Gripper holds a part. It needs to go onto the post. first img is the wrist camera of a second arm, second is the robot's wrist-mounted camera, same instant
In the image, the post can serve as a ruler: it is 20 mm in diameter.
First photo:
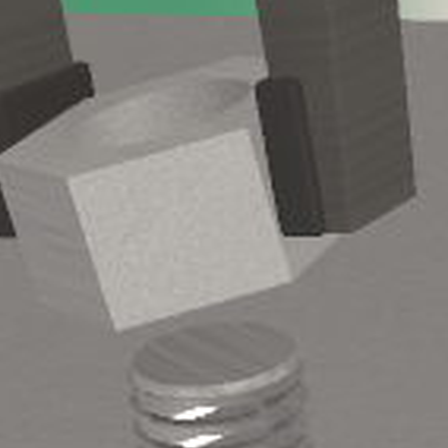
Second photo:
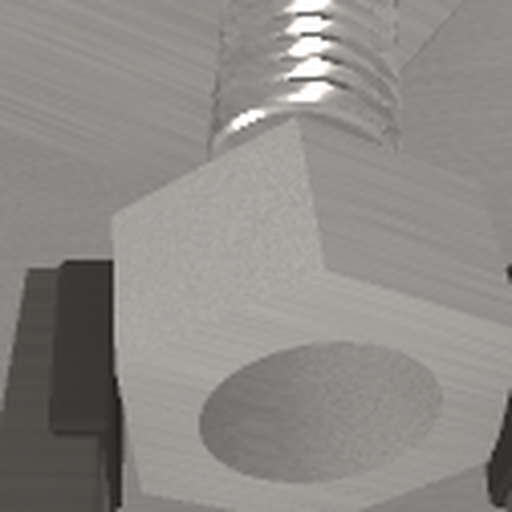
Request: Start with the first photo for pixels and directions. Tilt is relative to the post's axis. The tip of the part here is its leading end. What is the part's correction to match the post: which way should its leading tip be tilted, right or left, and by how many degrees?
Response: Left, 10 degrees

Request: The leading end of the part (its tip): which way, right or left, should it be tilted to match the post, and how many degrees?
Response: Left, 10°
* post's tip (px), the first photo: (214, 352)
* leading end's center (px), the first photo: (204, 258)
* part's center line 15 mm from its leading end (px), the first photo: (164, 130)
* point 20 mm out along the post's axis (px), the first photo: (194, 180)
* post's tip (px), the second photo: (303, 177)
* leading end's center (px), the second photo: (298, 266)
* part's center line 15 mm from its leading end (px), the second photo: (318, 398)
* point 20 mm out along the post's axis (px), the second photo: (293, 347)
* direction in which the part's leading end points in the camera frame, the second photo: [-0.05, -0.79, 0.61]
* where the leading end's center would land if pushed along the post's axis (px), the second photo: (302, 177)
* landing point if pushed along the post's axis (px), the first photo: (214, 352)
